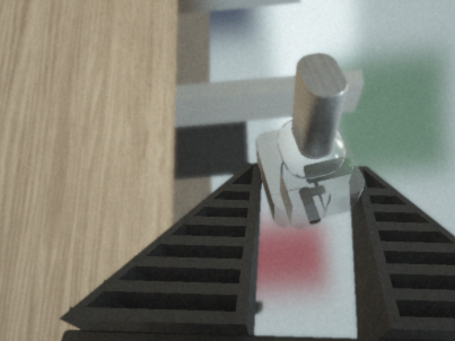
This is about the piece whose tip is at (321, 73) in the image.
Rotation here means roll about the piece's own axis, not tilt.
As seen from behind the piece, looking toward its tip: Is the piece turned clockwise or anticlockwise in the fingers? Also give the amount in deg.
Clockwise, 17°
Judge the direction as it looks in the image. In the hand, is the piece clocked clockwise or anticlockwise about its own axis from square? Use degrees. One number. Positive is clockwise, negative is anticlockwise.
-17
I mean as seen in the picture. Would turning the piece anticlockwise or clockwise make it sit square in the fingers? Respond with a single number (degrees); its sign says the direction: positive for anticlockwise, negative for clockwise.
-17
